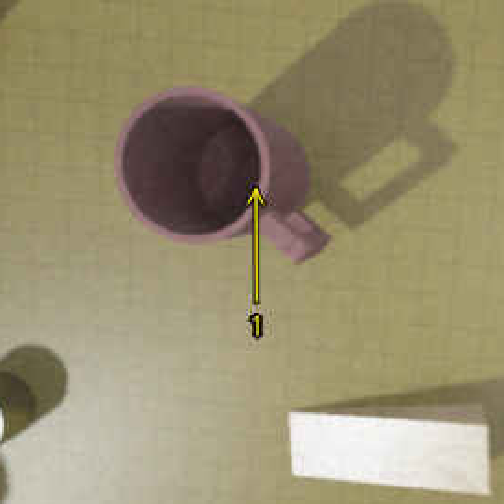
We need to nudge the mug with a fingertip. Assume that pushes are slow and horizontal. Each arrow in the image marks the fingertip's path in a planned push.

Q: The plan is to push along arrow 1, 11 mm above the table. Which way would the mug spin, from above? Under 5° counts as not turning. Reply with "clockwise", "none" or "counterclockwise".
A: none
